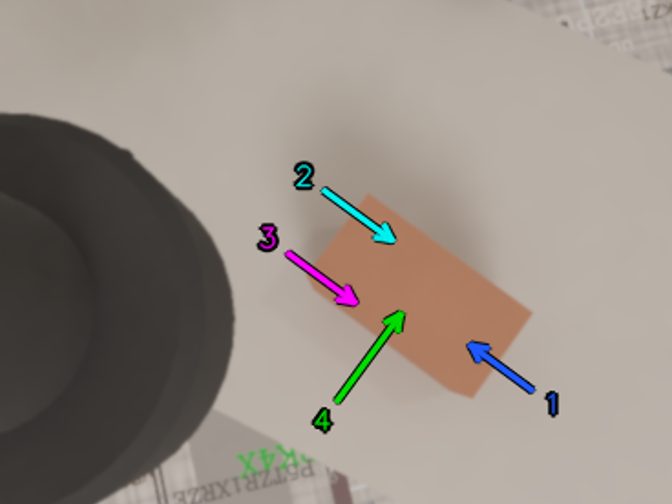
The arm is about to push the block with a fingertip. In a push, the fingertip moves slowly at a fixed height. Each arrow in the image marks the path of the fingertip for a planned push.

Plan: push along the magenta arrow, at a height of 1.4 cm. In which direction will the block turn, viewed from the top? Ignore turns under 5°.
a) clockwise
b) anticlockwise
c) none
b
